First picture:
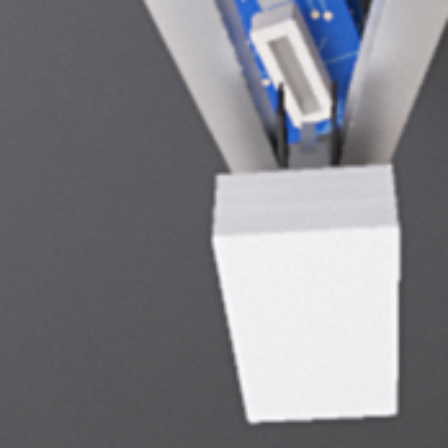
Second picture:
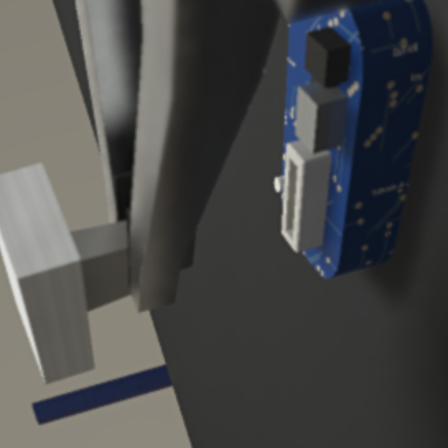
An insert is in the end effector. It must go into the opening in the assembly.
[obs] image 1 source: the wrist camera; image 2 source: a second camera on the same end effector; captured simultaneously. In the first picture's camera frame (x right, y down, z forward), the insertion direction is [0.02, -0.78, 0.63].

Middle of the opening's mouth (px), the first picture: (295, 77)
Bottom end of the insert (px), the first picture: (310, 157)
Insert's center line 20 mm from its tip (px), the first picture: (312, 233)
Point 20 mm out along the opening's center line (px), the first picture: (292, 140)
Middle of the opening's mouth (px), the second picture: (291, 200)
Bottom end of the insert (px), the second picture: (193, 239)
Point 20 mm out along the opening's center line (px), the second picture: (211, 222)
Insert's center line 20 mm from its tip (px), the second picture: (111, 263)
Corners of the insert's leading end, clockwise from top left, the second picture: (193, 210), (197, 219), (192, 265), (189, 257)
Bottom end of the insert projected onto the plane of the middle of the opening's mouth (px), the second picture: (297, 210)
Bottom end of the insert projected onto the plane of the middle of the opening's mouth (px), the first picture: (312, 73)
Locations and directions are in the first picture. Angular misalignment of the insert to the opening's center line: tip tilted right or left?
Left
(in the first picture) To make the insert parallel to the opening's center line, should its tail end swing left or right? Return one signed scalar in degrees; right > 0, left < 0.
-2
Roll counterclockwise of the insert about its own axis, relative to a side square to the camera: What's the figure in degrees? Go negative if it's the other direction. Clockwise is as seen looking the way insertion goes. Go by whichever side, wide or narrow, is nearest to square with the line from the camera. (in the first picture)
+2
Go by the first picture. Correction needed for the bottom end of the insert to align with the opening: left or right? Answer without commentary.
Left
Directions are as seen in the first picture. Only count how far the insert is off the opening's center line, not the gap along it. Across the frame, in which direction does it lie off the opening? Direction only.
right
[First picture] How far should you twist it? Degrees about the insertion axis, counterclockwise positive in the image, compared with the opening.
+18
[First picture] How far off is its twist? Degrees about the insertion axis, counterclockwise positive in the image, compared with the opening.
-18
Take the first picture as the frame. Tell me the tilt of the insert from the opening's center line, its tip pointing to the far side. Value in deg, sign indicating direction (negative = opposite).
+1
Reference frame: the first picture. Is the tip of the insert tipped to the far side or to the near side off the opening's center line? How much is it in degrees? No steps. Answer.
1° to the far side
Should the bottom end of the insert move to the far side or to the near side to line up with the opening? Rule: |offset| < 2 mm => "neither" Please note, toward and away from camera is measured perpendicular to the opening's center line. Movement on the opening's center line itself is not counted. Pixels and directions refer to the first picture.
neither
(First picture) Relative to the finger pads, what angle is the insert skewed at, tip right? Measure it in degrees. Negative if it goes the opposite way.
-2
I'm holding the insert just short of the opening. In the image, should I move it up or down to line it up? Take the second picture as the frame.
up
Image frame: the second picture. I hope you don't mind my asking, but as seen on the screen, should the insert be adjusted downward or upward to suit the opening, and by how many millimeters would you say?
Upward, 2.5 mm
